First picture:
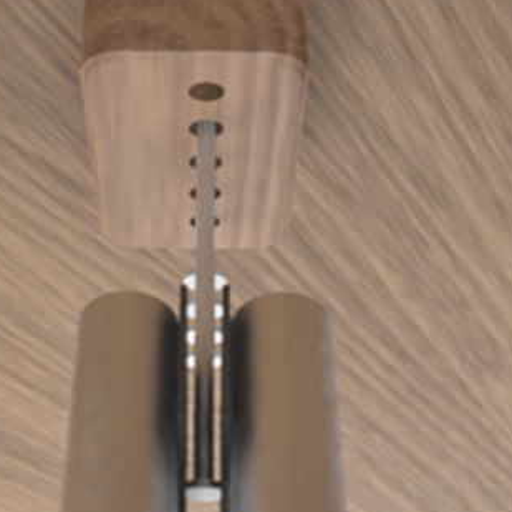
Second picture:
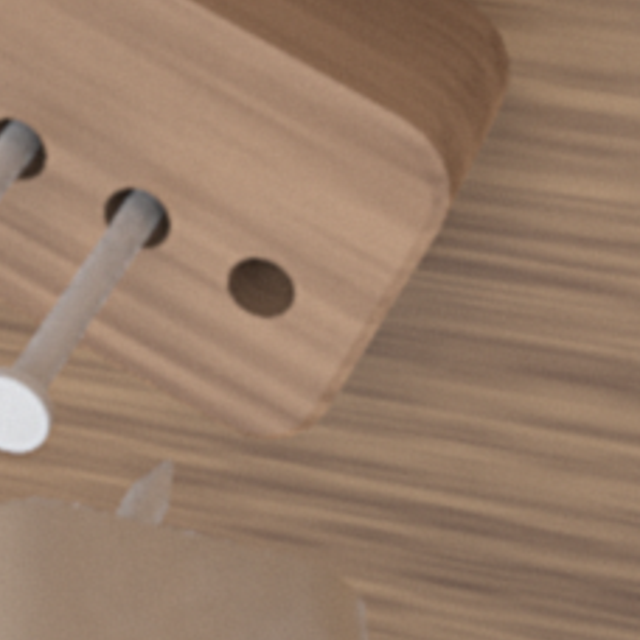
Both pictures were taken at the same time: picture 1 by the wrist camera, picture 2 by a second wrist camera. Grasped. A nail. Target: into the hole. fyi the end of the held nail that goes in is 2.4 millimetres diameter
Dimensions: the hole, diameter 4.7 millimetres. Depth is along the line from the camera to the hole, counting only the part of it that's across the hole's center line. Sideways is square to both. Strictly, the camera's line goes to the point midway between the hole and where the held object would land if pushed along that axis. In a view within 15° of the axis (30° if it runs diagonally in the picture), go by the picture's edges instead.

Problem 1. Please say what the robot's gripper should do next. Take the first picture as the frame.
It's lined up and straight, so guide it straight in.
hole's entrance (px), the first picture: (206, 92)
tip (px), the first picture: (205, 223)
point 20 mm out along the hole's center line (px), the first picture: (205, 233)
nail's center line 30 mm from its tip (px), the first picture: (203, 462)
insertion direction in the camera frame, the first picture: [0.01, -0.91, 0.42]
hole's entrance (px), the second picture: (260, 288)
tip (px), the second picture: (170, 461)
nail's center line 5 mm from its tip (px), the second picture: (141, 511)
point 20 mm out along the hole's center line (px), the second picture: (156, 468)
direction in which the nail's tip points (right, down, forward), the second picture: [0.36, -0.59, 0.72]
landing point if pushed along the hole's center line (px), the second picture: (267, 291)
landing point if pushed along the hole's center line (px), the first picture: (206, 90)
